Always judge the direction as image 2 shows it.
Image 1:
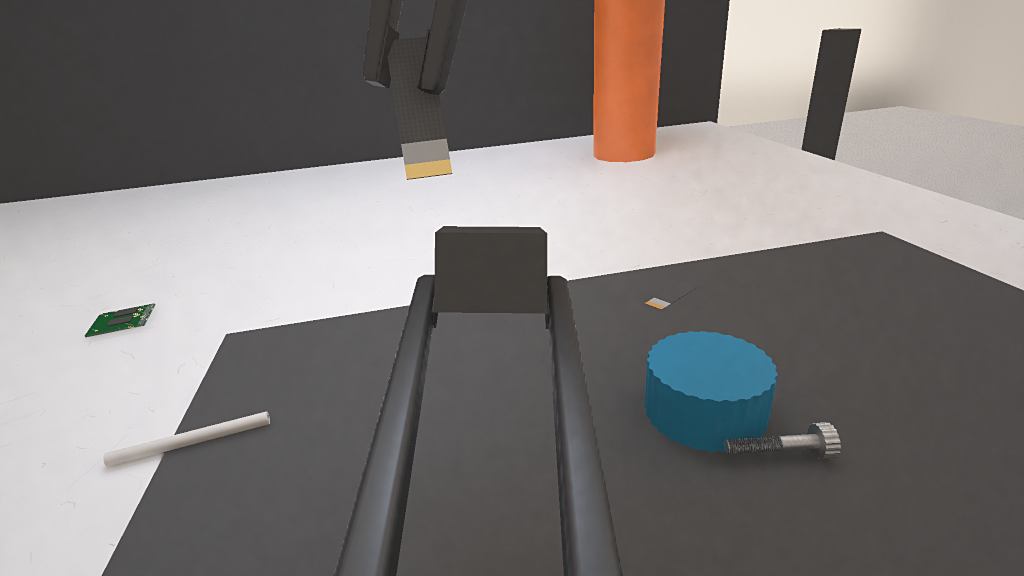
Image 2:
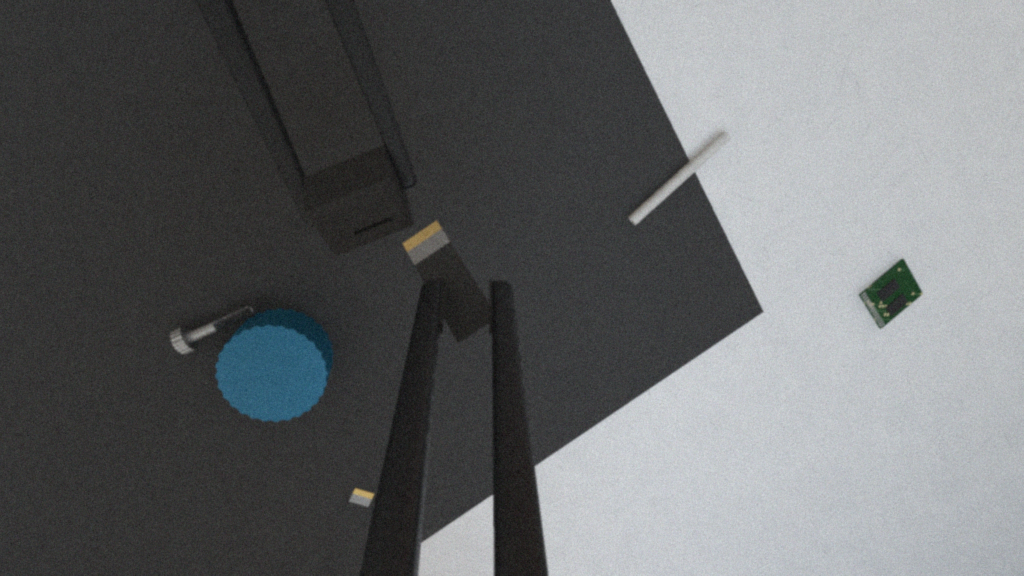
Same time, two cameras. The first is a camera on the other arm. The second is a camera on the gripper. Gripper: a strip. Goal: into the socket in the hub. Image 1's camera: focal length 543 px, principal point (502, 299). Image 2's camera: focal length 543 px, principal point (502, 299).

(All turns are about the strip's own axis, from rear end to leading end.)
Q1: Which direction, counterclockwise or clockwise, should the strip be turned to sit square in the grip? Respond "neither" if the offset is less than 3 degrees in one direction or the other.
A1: Clockwise
